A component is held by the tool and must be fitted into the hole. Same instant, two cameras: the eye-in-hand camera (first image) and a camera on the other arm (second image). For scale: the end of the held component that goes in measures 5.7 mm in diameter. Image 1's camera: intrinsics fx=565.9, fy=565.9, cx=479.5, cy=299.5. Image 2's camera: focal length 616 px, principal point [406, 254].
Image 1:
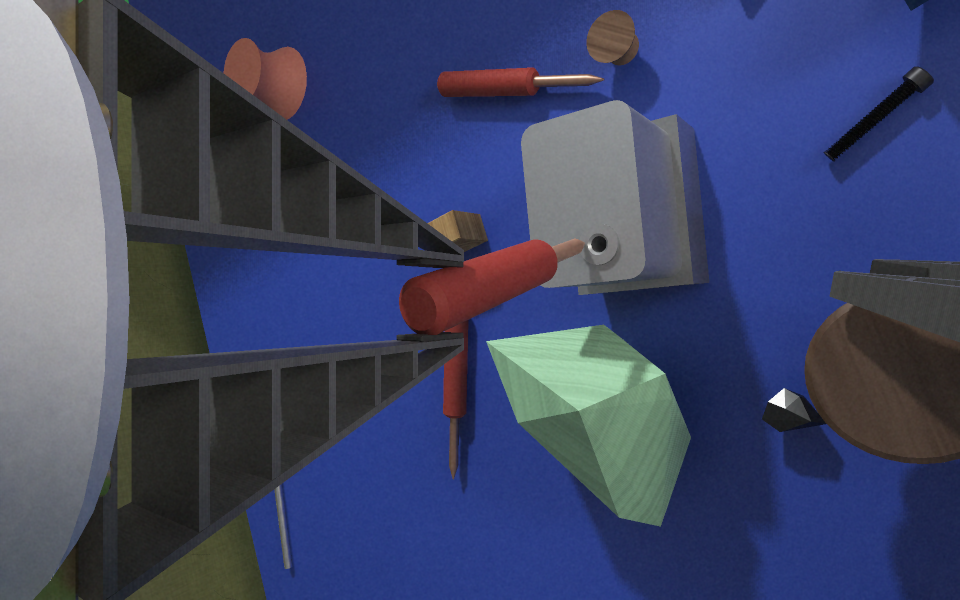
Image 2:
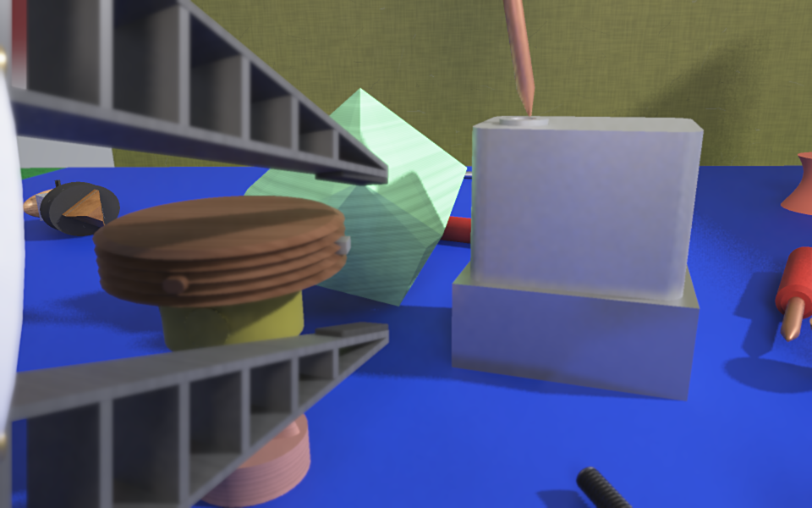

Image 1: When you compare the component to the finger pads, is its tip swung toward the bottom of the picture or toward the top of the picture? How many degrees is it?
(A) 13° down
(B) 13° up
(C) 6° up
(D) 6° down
B
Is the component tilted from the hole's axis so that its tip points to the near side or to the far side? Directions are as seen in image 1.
Far side
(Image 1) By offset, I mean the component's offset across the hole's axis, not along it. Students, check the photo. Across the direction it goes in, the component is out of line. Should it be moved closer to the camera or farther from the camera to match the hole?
Closer
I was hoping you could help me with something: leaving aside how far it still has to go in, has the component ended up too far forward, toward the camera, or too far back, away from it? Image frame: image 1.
back
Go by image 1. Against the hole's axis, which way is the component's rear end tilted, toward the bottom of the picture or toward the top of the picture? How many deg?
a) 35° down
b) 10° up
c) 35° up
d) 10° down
d
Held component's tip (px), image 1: [584, 243]
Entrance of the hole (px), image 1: [597, 244]
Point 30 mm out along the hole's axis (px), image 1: [561, 240]
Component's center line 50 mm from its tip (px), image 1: [524, 266]
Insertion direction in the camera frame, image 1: [0.56, -0.04, 0.82]
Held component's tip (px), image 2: [529, 116]
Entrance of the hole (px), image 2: [523, 118]
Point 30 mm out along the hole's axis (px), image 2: [527, 17]
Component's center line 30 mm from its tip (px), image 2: [515, 19]
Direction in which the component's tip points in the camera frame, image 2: [0.20, 0.95, 0.26]
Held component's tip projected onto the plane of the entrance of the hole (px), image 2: [529, 117]
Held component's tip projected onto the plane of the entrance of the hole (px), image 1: [584, 243]
